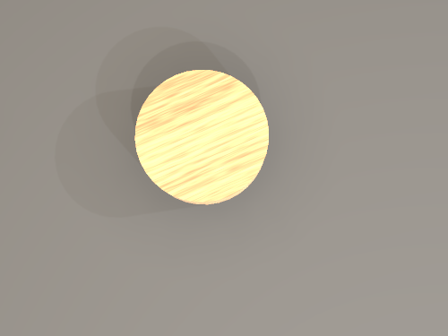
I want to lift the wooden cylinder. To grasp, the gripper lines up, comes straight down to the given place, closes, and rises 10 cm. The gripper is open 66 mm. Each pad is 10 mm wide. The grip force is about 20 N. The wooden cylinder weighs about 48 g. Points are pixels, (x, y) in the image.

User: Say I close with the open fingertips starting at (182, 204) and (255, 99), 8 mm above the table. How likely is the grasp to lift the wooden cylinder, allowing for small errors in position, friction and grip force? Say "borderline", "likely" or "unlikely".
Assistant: borderline
